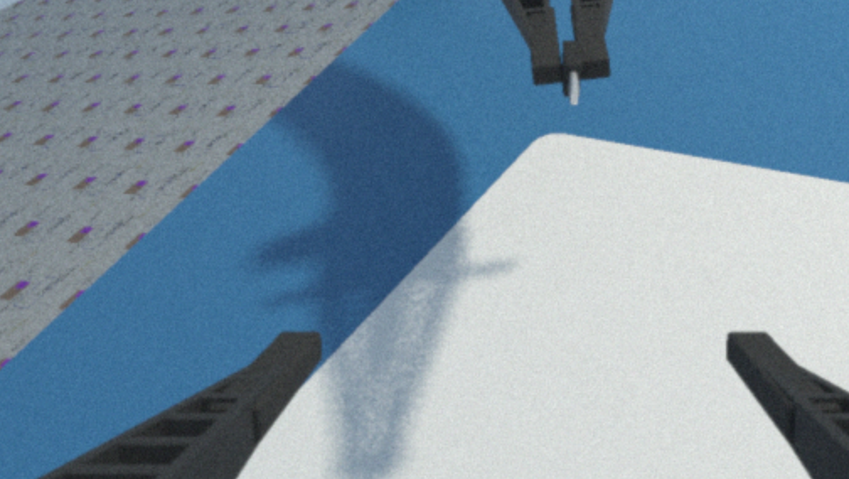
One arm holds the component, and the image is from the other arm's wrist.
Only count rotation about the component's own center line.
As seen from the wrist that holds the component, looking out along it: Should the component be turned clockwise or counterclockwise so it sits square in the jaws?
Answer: clockwise
